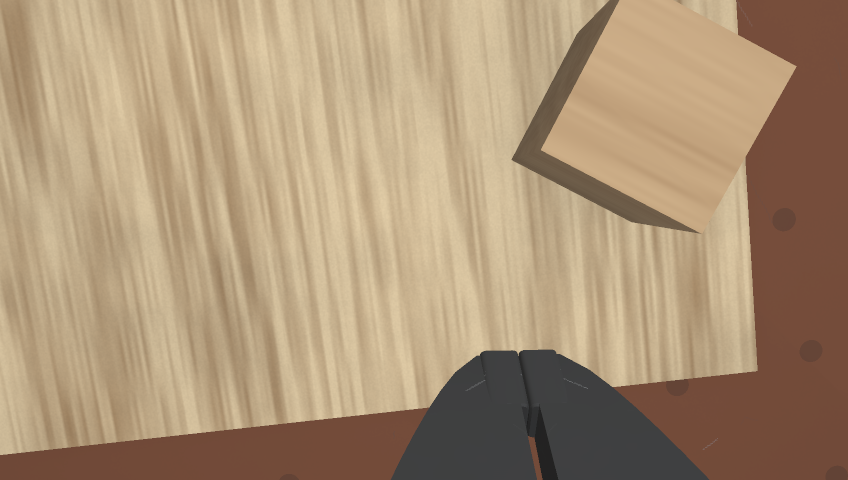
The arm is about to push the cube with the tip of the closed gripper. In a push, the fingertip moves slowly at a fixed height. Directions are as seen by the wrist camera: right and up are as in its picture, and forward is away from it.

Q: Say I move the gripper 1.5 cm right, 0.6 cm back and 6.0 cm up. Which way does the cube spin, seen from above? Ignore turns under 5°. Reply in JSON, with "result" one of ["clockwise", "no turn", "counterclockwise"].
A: {"result": "clockwise"}

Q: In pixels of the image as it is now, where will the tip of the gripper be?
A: [582, 132]

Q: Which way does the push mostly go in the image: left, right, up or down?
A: up

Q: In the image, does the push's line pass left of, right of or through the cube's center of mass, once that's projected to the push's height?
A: Left of it
